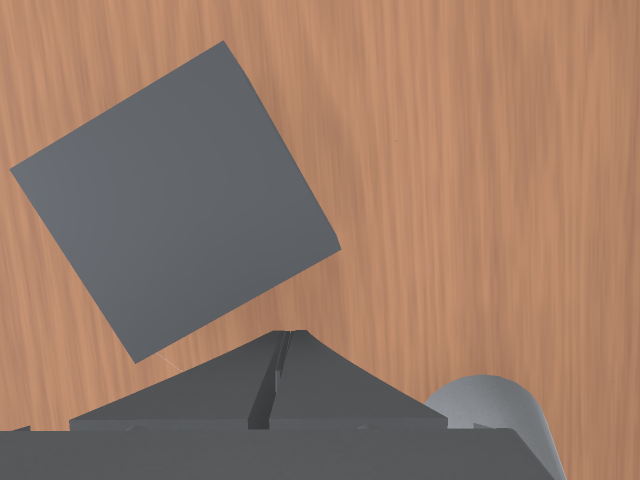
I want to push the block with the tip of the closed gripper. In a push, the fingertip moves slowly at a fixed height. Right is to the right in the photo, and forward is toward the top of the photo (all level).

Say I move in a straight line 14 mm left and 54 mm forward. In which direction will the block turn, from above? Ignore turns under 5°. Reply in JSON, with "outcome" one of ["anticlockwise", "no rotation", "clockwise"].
{"outcome": "anticlockwise"}

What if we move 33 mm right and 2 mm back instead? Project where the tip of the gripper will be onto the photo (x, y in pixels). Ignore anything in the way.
(390, 354)
